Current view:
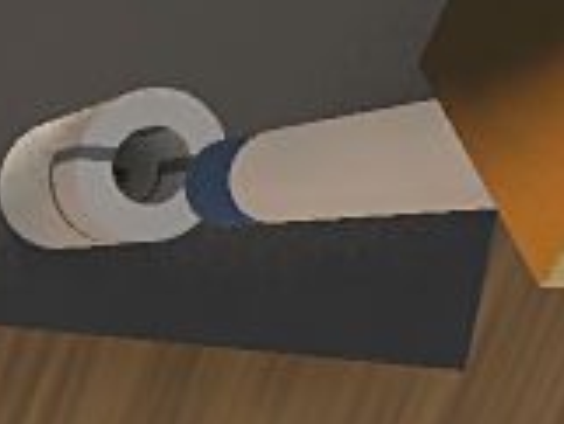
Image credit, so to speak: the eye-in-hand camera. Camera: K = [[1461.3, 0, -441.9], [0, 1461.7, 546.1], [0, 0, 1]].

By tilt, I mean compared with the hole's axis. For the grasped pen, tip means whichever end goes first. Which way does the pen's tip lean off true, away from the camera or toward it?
Toward
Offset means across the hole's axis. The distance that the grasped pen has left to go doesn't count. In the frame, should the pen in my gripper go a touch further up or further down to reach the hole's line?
up
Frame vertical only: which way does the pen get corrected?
Toward the top
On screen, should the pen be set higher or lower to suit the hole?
higher
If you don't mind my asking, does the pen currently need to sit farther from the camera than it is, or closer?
farther
